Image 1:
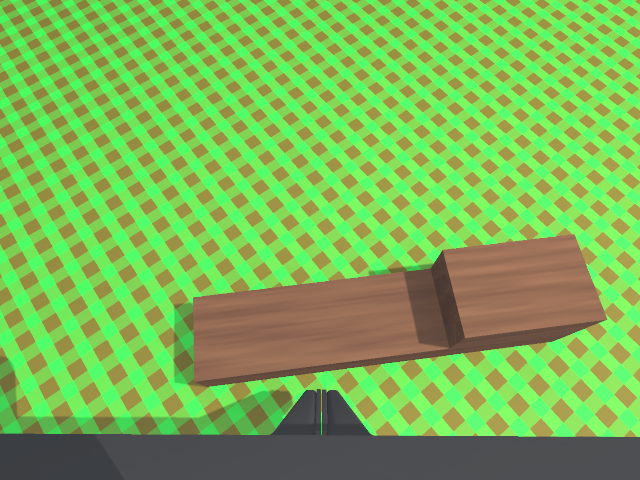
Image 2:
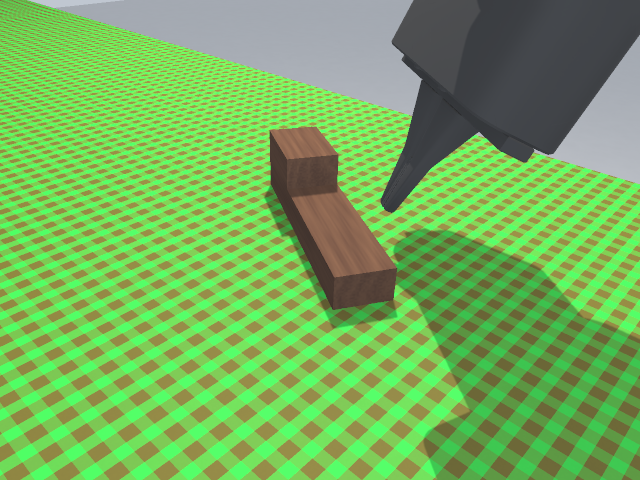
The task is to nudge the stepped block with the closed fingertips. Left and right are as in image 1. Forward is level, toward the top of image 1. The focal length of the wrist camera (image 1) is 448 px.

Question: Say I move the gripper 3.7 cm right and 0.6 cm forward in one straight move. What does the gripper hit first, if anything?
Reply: Nothing
